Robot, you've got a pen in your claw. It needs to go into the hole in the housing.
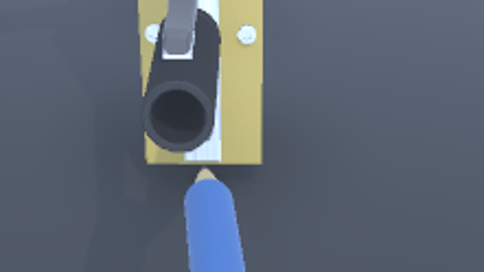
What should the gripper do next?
Swing the pen's back end 4° to the left and 3° away from the viewer, pivoting on its leading end. Move the pen 6.0 mm to the left and 8.9 mm toward the viewer. Then guide it straight in.

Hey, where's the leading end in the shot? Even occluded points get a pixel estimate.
[204, 167]

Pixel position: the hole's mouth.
[177, 117]

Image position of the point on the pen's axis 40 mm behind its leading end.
[215, 251]

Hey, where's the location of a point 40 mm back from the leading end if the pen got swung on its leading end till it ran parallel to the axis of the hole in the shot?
[195, 261]

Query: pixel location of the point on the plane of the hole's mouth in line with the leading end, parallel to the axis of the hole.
[204, 167]

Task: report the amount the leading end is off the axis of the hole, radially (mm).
10.7 mm
